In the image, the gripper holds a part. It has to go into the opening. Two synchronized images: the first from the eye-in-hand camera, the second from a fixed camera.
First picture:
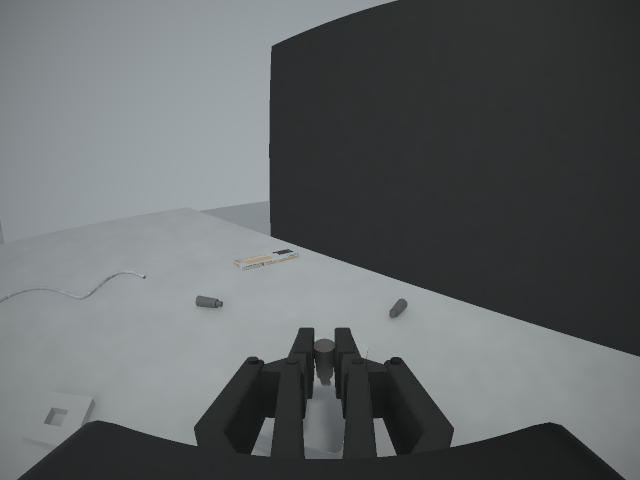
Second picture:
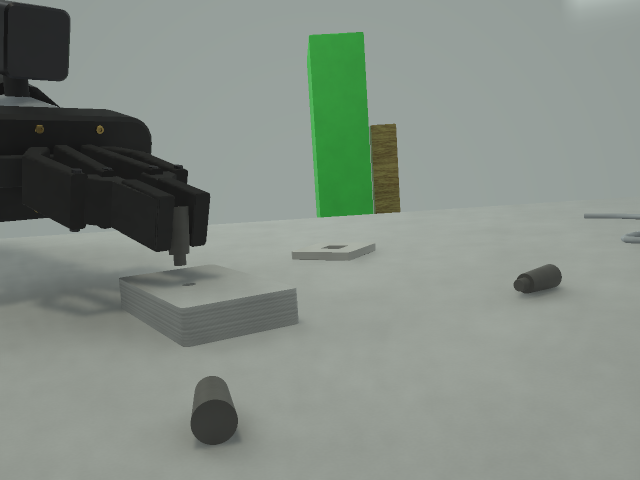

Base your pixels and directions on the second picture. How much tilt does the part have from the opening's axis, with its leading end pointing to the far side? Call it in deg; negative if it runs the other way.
-3.1
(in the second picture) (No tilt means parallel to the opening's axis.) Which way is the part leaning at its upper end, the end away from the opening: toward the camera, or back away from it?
Back away from it
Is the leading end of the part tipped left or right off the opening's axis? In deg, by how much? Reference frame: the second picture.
0.5° left
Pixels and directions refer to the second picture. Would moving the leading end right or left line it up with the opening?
right
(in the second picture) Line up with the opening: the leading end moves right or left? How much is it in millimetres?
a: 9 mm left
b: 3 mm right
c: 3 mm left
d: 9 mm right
b
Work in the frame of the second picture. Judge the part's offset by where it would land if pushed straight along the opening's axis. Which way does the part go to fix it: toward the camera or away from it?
Toward the camera, 6 mm.
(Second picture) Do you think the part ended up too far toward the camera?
No
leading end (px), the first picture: x=325, y=380
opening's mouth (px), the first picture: x=326, y=382
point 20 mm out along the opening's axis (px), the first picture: x=326, y=357
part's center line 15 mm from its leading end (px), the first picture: x=324, y=361
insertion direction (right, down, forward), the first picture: [-0.01, 0.96, 0.28]
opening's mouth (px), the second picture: x=188, y=284
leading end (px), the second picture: x=180, y=265
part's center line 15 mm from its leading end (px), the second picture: x=177, y=232
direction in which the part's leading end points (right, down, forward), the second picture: [0.07, 1.00, 0.06]
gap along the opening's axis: 8 mm
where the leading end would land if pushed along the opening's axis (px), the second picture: x=181, y=282
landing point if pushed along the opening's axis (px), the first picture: x=324, y=390
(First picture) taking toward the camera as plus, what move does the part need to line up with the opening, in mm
-7 mm
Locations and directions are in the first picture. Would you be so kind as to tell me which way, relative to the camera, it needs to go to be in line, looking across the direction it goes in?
Away from the camera
